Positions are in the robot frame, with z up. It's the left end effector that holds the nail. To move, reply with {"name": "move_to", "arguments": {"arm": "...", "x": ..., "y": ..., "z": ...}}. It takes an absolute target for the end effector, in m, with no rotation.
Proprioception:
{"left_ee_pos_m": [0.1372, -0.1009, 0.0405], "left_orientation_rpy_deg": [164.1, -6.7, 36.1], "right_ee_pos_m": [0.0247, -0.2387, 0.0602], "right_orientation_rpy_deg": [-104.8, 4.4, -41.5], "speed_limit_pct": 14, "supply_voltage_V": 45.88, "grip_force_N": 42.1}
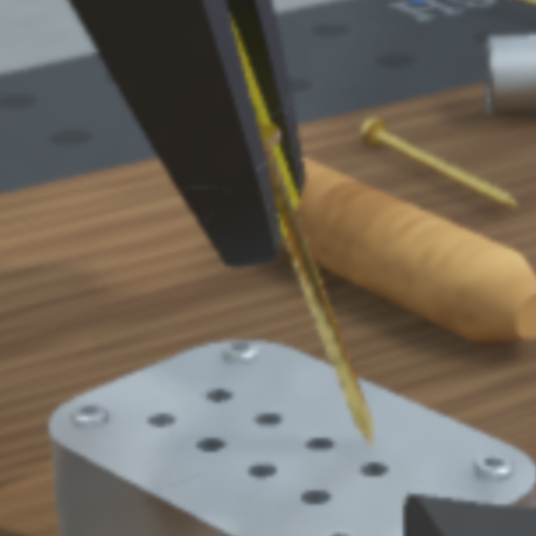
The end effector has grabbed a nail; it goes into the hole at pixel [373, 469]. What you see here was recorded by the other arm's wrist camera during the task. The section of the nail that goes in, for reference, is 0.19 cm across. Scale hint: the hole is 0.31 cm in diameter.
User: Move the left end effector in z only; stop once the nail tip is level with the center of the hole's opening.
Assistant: {"name": "move_to", "arguments": {"arm": "left", "x": 0.1372, "y": -0.1009, "z": 0.0403}}
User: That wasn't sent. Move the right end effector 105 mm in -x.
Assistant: {"name": "move_to", "arguments": {"arm": "right", "x": -0.0803, "y": -0.2387, "z": 0.0602}}
